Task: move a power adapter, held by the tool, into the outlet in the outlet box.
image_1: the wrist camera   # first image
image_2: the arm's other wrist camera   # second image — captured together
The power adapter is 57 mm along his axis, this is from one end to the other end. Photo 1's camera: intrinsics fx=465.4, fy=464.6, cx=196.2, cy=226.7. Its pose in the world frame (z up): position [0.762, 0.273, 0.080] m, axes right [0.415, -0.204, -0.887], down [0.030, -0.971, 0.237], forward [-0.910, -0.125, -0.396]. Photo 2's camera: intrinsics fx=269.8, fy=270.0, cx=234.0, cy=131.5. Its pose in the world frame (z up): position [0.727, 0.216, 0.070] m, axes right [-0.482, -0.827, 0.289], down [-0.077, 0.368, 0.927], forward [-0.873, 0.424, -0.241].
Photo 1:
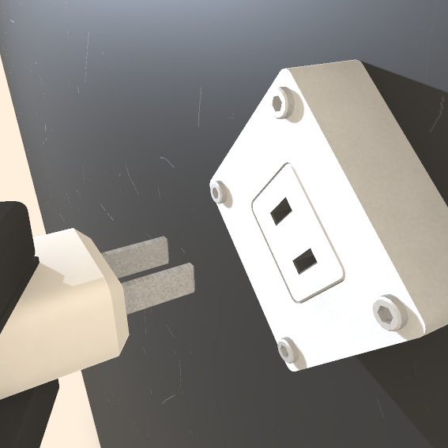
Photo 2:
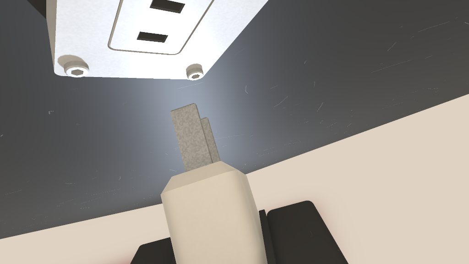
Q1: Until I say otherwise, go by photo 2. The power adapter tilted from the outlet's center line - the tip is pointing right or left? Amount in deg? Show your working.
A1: Tip at (190, 114)
30 mm back along its center line: (222, 230)
If it were straight, that would be at (222, 230)
The difference has a component of 0.4 px right
At about 4.29 px/mm, that's 0.4 / 4.29 = 0.1 mm
Its rear end leans asin(0.1 / 30) = 0° that way
Answer: 0°

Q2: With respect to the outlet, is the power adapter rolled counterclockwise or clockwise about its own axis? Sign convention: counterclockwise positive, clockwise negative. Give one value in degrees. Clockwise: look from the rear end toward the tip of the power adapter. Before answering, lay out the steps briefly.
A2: Across its tip, its midline runs from (179, 118) to (201, 110)
Matched to the outlet, that would run from (179, 115) to (201, 113)
So it's rolled about 41° counterclockwise
Answer: 41

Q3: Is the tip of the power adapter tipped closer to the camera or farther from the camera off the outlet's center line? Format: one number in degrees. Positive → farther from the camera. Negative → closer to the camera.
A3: 0

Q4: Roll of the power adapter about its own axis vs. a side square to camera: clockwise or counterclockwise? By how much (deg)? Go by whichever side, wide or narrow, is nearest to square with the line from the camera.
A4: 11° counterclockwise

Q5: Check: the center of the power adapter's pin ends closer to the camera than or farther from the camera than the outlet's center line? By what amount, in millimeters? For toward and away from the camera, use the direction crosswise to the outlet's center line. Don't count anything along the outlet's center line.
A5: 3.7 mm farther

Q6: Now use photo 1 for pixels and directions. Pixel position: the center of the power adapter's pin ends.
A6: (180, 262)

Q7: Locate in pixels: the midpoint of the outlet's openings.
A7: (292, 236)

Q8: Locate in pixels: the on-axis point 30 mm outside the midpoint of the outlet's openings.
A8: (172, 272)

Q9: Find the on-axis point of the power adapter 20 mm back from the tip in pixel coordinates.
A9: (87, 290)

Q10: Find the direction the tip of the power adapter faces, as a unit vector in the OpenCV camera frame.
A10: [0.89, -0.24, 0.39]

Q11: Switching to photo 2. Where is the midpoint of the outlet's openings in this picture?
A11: (159, 22)

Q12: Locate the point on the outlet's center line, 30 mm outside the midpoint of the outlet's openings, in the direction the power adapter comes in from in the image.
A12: (186, 124)

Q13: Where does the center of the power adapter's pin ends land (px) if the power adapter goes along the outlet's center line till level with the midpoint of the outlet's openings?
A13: (167, 30)

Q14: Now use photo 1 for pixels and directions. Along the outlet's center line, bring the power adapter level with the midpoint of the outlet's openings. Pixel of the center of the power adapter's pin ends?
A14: (281, 232)

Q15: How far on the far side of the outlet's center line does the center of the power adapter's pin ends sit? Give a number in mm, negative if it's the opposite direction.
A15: 3.7

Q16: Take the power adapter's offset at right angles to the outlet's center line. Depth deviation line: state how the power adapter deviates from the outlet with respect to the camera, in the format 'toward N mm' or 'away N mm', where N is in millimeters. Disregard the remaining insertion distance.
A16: away 3.7 mm
